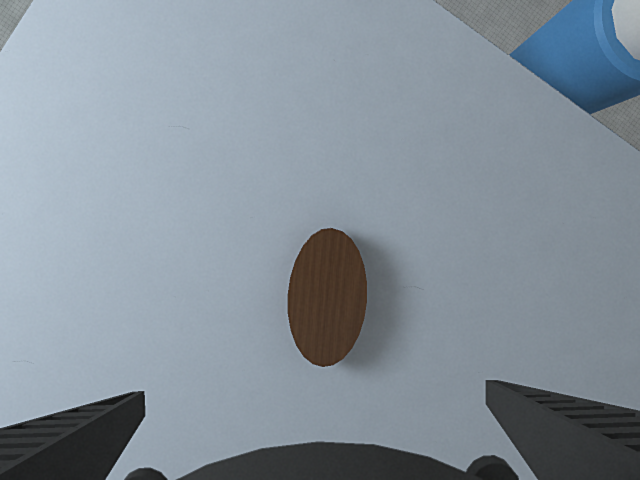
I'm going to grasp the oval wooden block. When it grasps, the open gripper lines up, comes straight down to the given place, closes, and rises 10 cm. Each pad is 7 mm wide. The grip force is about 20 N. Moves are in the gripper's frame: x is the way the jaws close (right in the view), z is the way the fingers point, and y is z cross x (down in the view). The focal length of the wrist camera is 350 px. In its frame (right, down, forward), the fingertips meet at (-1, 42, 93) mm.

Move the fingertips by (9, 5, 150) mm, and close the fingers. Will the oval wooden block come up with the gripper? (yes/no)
yes

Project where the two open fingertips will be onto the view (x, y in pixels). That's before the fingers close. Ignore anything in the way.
(261, 297) and (391, 293)
